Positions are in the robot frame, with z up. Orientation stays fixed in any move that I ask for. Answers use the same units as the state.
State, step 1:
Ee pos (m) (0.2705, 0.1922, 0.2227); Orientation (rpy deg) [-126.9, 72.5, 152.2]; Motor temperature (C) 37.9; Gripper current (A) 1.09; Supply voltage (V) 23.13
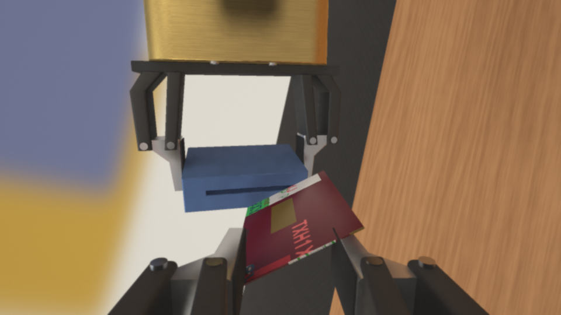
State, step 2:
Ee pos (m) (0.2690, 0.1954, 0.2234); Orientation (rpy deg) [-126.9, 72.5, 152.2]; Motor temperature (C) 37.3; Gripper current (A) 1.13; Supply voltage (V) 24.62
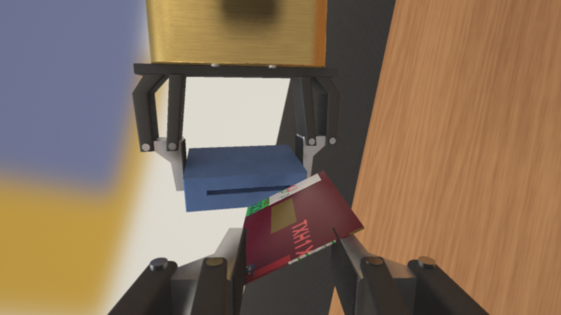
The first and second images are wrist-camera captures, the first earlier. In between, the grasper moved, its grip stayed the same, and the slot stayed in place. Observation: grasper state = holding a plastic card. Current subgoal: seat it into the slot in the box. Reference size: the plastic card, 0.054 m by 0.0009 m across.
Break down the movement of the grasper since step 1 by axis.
(-0.0015, 0.0032, 0.0007)
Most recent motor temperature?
37.3 C
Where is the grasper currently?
(0.2690, 0.1954, 0.2234)
